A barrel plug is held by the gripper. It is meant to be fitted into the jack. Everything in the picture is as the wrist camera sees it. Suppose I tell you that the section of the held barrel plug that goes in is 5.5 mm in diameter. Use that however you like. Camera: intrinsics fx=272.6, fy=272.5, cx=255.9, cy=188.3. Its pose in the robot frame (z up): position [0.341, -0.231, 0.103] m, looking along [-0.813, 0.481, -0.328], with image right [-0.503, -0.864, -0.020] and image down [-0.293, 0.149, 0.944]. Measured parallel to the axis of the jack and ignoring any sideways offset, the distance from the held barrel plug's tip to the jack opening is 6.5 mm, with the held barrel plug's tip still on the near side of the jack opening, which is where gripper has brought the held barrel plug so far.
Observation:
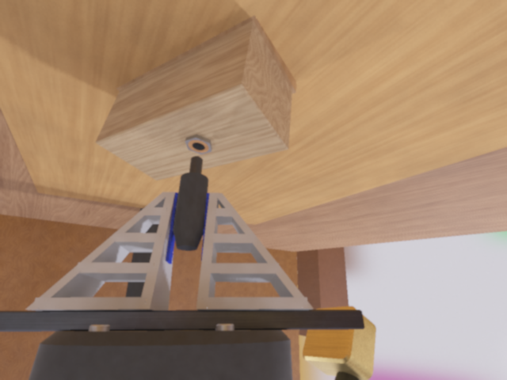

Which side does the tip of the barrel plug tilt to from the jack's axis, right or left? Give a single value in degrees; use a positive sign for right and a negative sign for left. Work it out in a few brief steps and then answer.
Tip at (197, 158)
30 mm back along its center line: (190, 220)
If it were straight, that would be at (181, 219)
The difference has a component of 8.3 px right
At about 2.53 px/mm, that's 8.3 / 2.53 = 3.3 mm
Its rear end leans asin(3.3 / 30) = 6° that way, so its tip points left
=> -6

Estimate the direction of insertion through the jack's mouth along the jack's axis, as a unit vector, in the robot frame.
[-0.17, 0.00, -0.98]

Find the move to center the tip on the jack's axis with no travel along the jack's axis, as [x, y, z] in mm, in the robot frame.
[0.4, 0.6, -0.1]
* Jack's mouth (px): (198, 146)
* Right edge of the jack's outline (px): (204, 148)
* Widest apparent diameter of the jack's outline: 13 px
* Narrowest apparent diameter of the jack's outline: 7 px
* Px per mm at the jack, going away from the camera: 1.2
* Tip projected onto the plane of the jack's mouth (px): (199, 146)
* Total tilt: 6°
